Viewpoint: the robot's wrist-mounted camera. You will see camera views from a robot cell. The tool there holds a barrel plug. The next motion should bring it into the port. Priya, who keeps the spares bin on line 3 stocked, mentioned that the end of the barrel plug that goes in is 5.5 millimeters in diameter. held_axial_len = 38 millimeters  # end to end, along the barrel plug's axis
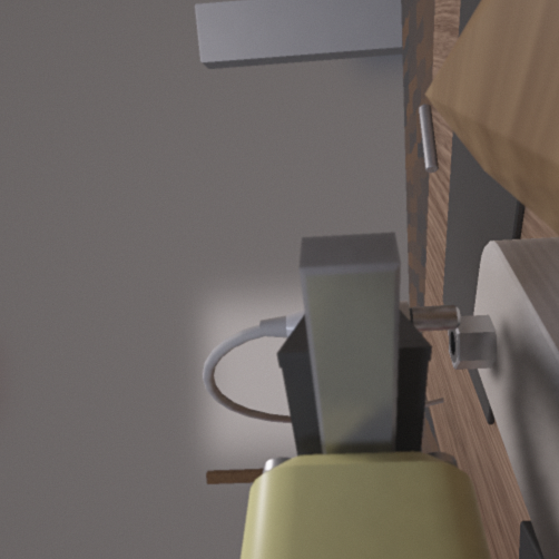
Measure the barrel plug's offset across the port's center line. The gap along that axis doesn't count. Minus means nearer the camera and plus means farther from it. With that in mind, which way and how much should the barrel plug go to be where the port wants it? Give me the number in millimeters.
+8.6 mm
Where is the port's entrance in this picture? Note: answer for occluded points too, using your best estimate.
[452, 343]
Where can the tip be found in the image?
[458, 316]
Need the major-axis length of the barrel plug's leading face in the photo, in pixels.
18 px
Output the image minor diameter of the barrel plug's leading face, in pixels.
4 px
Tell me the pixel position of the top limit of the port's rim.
[452, 331]
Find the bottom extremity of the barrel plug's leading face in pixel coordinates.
[459, 325]
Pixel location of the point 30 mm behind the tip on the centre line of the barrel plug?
[321, 324]
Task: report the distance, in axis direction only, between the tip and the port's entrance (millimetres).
0.2 mm
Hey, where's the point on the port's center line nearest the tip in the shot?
[452, 343]
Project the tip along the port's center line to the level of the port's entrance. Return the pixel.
[459, 316]
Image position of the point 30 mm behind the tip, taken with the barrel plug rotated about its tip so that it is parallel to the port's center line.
[321, 323]
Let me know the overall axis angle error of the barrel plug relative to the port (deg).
0°
